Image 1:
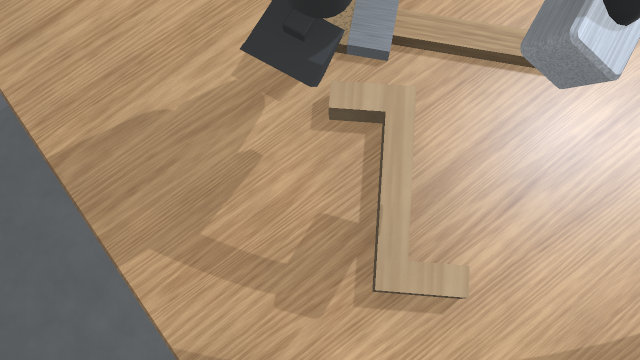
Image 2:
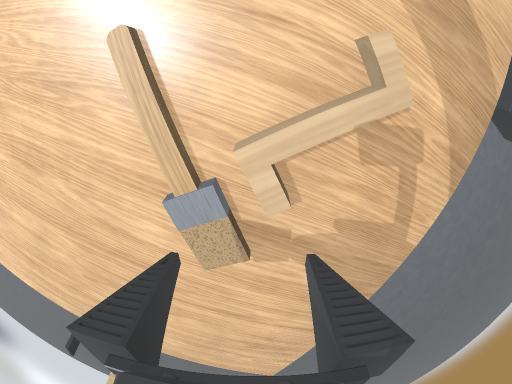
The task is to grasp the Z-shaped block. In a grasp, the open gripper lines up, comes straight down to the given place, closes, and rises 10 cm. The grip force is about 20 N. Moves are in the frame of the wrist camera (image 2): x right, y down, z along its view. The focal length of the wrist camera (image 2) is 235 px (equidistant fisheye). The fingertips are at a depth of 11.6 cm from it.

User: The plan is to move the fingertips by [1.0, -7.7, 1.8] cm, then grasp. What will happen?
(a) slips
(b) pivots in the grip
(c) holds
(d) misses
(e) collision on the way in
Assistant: e

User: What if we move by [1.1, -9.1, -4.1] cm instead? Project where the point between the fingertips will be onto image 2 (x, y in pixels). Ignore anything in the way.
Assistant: [266, 41]

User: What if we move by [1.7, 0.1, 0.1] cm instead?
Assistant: [275, 262]
